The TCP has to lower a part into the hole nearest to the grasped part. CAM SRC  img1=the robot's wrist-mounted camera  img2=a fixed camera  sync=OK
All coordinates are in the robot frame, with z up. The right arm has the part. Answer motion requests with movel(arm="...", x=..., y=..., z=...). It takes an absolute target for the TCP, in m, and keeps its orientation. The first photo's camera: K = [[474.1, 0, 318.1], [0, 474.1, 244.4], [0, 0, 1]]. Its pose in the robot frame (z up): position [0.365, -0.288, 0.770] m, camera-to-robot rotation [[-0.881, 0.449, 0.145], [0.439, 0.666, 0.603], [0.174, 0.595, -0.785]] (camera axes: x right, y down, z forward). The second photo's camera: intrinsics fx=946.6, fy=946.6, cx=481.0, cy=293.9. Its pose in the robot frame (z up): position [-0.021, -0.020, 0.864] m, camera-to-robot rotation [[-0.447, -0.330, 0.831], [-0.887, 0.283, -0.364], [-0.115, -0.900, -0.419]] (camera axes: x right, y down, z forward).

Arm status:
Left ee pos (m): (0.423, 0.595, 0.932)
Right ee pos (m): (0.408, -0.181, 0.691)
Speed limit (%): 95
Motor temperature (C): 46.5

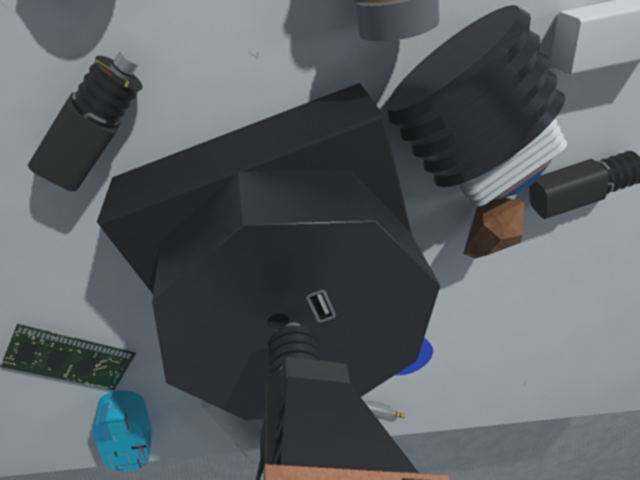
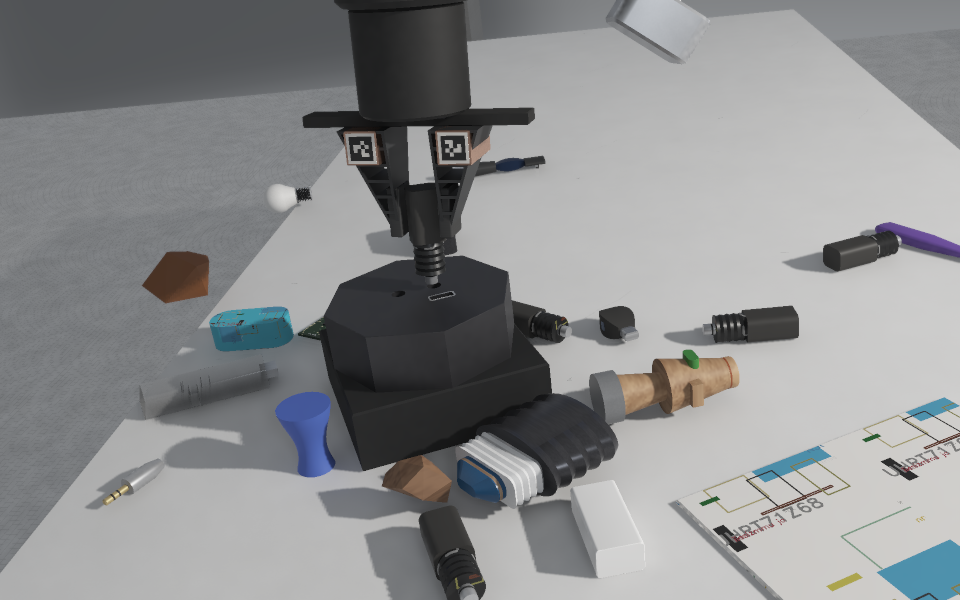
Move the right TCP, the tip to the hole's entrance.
movel(arm="right", x=0.412, y=-0.183, z=0.687)
